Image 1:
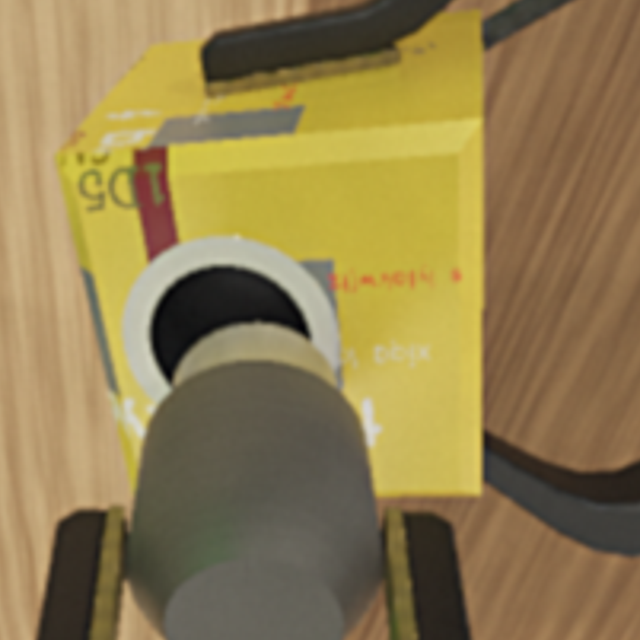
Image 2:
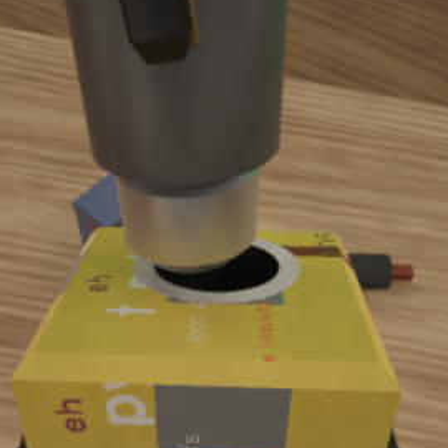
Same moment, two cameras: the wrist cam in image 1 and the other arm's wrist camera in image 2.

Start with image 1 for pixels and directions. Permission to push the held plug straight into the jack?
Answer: No. Tilt the held plug's back end 8.5° to the left, pivoting on its tip. Move the held plug 4 mm to the left and 2 mm nearer to the camera. Then guide it straight in.
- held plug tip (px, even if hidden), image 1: [255, 387]
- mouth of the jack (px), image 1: [229, 344]
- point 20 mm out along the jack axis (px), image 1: [193, 442]
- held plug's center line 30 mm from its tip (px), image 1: [254, 566]
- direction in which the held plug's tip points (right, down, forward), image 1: [0.01, -0.66, 0.75]
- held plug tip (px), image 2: [191, 247]
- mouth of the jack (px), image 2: [216, 264]
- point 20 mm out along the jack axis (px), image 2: [219, 111]
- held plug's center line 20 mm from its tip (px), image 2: [182, 87]
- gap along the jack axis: 4 mm
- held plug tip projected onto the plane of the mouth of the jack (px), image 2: [192, 272]
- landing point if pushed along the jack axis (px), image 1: [260, 370]

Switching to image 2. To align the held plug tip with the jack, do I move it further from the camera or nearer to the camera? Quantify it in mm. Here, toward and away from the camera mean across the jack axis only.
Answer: further, 3 mm

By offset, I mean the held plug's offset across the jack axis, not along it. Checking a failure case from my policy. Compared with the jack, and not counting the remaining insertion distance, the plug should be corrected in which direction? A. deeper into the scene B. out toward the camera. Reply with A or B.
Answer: A
